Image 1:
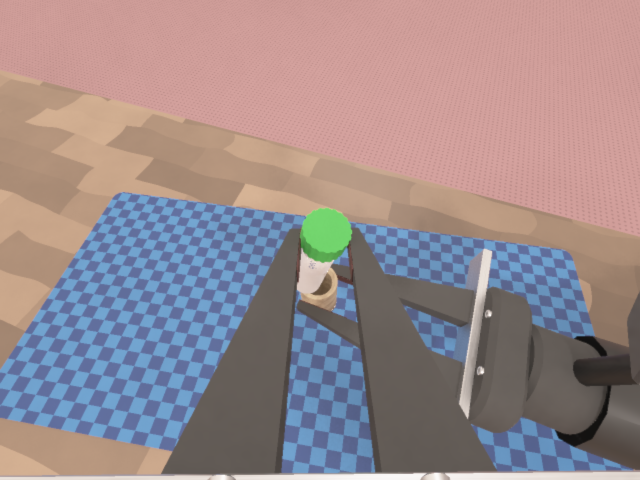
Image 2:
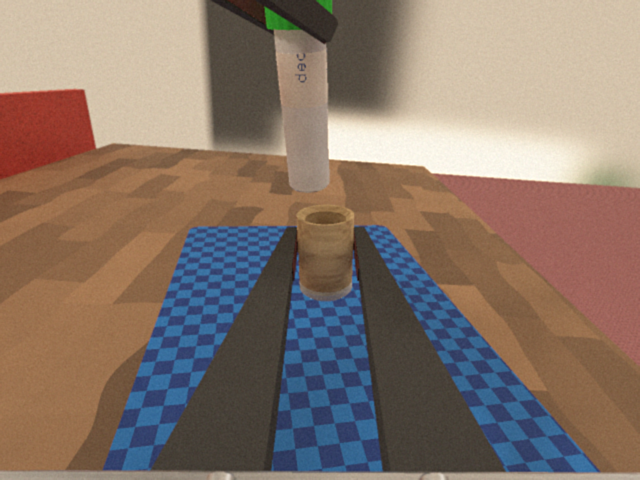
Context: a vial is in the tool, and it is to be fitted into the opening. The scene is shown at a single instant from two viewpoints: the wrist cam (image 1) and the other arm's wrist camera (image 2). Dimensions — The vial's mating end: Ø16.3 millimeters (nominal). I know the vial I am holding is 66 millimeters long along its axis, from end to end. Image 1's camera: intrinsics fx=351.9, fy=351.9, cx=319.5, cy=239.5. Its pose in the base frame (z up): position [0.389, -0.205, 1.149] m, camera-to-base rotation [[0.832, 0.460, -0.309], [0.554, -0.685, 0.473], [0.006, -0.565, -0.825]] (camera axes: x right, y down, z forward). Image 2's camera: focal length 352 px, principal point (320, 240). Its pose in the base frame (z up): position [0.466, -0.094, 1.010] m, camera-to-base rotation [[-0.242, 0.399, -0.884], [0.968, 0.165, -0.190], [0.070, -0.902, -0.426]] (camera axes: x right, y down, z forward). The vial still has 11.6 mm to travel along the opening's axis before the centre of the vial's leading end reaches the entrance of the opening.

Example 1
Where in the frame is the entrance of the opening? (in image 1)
(318, 281)
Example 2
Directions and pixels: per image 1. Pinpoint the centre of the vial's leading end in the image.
(306, 280)
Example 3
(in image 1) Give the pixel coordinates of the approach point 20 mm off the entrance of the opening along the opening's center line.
(317, 266)
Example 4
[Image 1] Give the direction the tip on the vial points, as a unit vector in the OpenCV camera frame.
[-0.16, 0.41, 0.90]
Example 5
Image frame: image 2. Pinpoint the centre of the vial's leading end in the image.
(309, 183)
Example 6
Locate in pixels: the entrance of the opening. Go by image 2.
(325, 214)
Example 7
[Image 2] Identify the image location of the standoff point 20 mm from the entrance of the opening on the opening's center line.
(325, 165)
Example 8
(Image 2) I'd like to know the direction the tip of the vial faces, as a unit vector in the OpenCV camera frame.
[0.04, 0.80, 0.60]
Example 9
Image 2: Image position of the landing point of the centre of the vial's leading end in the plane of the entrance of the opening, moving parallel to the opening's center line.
(310, 210)
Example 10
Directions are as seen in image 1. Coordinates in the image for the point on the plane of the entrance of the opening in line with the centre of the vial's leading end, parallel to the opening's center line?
(307, 288)
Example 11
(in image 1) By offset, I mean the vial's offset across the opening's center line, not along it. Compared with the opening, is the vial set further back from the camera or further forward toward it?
Further forward
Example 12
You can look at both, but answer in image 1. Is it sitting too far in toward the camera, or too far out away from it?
Too far in toward the camera
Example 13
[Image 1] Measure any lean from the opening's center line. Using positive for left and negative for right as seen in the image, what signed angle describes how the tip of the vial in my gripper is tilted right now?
10°
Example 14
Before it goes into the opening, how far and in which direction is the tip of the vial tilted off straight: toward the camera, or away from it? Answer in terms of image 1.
6° away from the camera
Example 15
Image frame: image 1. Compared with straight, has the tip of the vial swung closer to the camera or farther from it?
farther
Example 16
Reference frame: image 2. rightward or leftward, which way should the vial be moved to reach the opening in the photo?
rightward
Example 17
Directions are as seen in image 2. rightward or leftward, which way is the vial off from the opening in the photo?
leftward
